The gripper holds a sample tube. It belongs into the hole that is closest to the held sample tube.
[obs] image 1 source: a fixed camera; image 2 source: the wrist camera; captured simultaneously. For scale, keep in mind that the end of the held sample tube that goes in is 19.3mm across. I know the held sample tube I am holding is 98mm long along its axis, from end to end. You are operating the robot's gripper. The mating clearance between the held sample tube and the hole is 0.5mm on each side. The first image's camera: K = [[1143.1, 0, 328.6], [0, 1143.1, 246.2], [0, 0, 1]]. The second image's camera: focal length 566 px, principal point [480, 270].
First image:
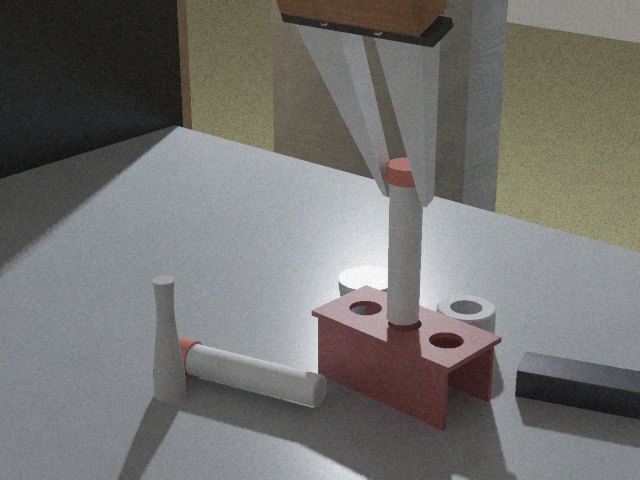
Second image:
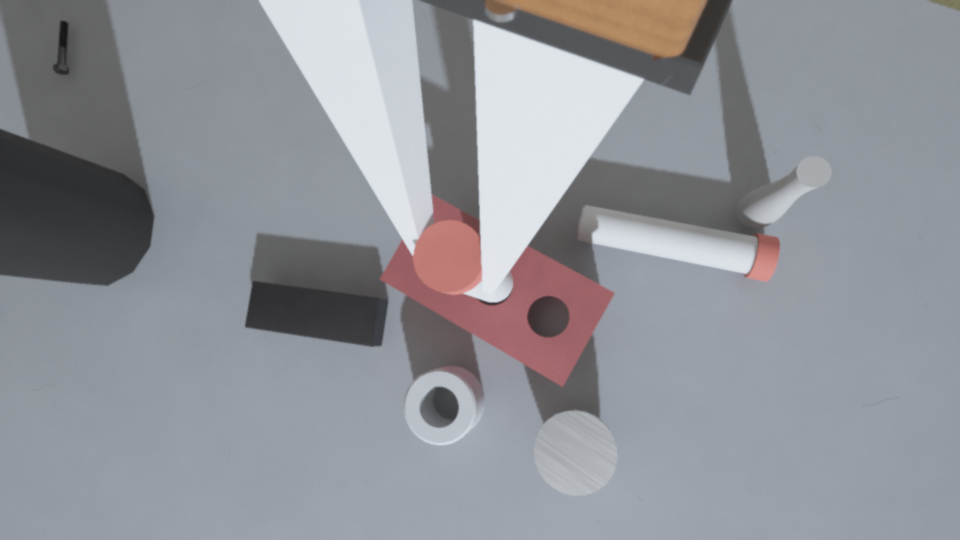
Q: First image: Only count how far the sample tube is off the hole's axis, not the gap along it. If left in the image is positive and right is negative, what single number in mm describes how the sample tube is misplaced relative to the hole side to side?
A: +1.3 mm
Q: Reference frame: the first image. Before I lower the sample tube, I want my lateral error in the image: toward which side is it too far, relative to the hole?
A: The left.
